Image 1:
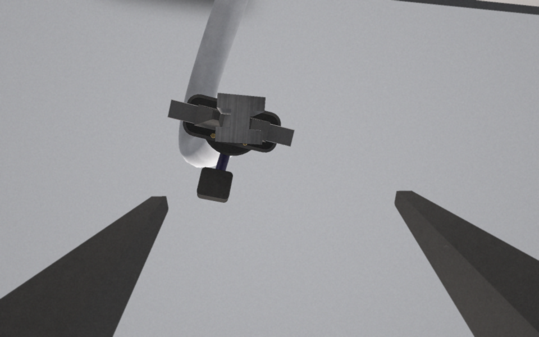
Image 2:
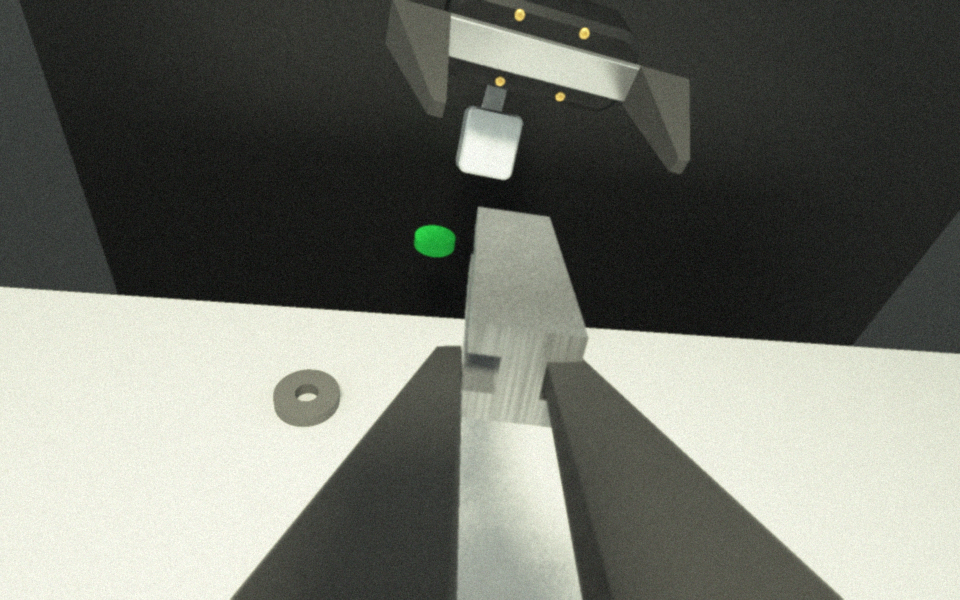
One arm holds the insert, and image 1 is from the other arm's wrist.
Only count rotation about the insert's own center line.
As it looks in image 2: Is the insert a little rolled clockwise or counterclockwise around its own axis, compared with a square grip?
clockwise

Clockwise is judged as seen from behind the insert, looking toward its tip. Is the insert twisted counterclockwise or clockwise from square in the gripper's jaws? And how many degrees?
clockwise, 9°

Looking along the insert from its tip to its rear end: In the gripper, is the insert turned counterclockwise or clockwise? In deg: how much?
counterclockwise, 9°
